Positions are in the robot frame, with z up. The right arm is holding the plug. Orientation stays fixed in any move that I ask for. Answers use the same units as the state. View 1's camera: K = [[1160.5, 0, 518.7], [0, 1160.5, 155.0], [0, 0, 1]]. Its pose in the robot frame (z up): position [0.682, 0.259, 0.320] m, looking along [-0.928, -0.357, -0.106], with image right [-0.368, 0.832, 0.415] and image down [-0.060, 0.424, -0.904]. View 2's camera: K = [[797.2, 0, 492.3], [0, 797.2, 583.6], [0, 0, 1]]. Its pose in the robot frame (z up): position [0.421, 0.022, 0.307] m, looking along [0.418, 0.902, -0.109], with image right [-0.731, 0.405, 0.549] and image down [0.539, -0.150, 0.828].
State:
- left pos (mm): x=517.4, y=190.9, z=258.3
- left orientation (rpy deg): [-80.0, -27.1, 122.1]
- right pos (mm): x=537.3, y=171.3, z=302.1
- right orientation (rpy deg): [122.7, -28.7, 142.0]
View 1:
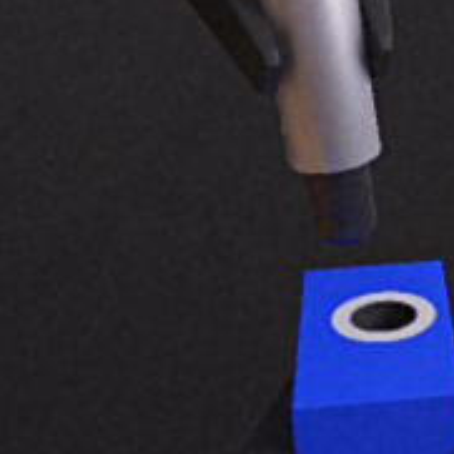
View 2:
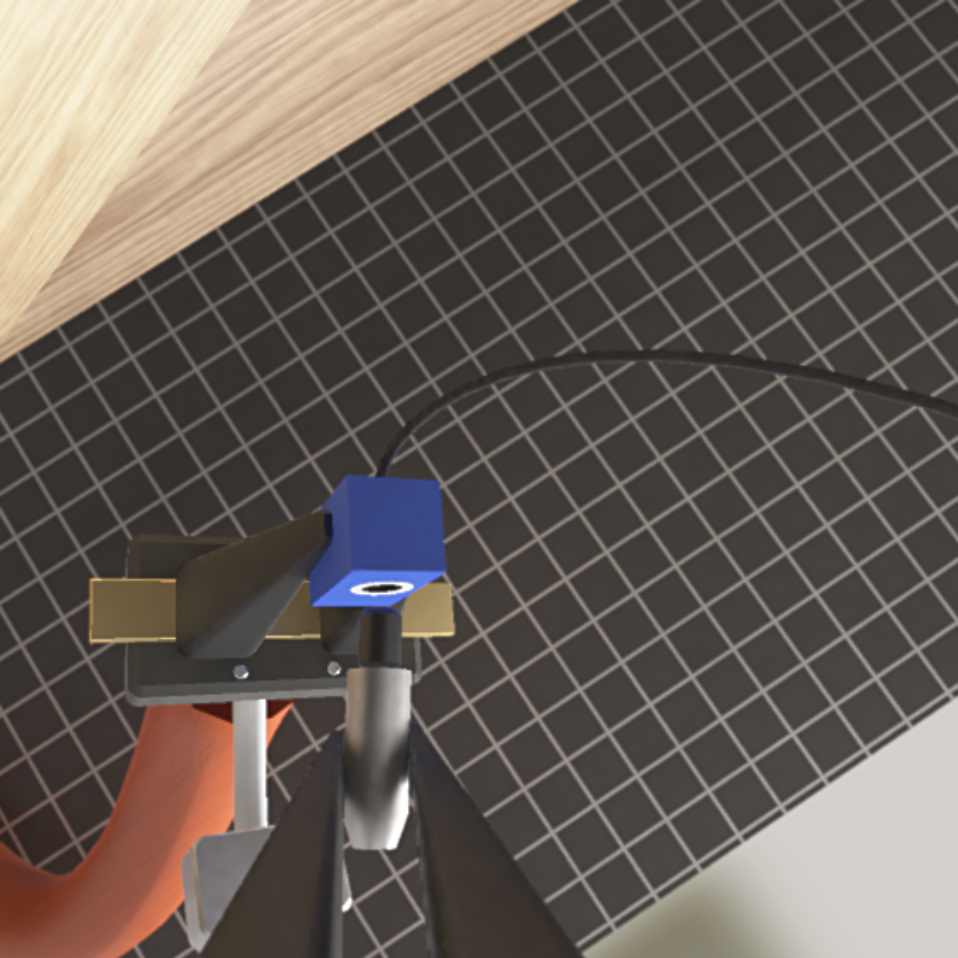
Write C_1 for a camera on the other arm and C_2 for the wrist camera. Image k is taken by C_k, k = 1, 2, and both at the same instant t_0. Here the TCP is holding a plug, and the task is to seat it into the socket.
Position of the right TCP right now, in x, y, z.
x=537.3, y=171.3, z=302.1

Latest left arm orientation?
[-80.0, -27.1, 122.1]
